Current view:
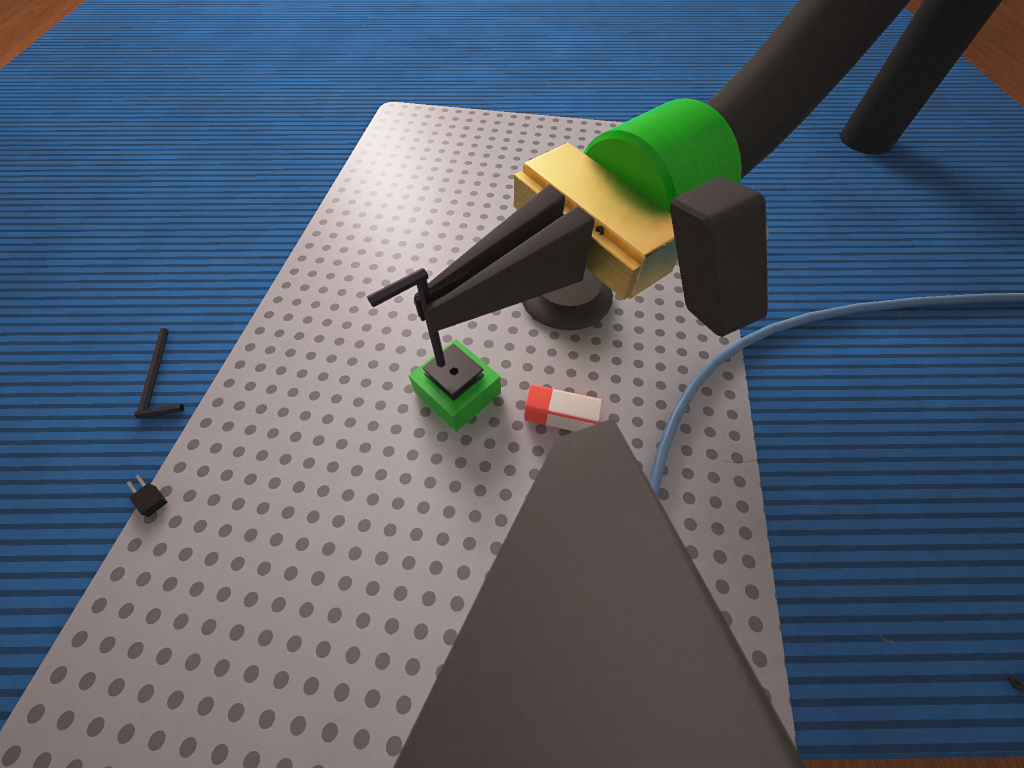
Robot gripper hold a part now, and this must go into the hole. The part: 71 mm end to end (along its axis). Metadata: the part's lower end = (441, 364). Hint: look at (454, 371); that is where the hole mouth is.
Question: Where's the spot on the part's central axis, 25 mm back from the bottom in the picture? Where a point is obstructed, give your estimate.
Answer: (434, 337)

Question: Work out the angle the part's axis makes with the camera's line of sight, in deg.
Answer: 34°

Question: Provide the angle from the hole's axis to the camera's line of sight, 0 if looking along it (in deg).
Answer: 34°

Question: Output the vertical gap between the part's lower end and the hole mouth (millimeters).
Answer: 15.0 mm

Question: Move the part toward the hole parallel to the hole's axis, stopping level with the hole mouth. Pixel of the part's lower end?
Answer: (444, 378)

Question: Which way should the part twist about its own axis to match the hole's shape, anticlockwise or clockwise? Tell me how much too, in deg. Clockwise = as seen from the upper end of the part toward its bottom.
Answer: Can't tell exactly from this view: probably between 20° clockwise and 12° anticlockwise. I'd look again from closer, or from another side.

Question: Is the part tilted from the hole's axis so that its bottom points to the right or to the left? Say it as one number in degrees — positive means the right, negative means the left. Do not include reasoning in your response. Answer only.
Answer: 0

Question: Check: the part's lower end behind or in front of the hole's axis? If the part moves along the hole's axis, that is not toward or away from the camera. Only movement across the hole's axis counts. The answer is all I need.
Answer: In front

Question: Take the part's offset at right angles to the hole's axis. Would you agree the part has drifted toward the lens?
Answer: Yes
